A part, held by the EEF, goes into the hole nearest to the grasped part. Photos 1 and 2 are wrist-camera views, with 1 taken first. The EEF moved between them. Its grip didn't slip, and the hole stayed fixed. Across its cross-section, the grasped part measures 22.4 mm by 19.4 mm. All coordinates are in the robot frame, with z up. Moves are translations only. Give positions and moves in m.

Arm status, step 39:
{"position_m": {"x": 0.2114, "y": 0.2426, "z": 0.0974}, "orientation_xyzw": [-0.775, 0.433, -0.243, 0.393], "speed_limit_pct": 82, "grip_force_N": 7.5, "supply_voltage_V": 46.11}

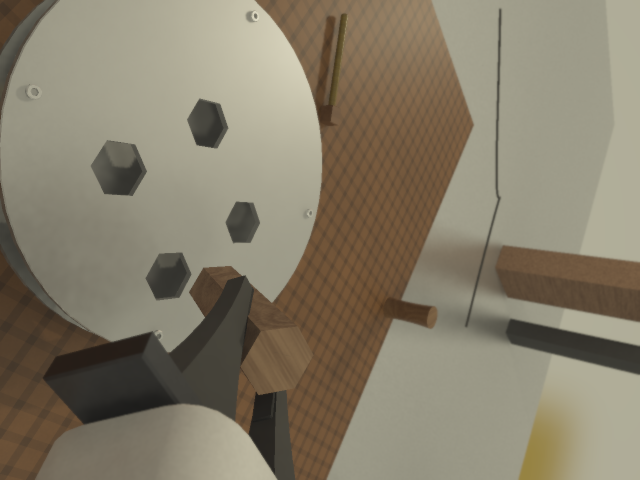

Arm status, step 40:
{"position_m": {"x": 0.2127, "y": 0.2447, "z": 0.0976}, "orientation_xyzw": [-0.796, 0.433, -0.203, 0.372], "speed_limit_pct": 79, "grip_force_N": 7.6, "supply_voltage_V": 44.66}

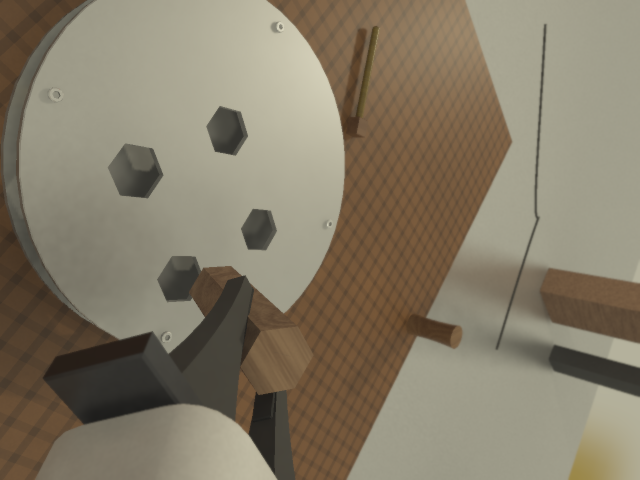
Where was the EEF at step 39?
{"x": 0.2114, "y": 0.2426, "z": 0.0974}
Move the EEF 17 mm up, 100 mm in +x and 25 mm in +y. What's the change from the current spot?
{"x": 0.1000, "y": 0.0250, "z": 0.0170}
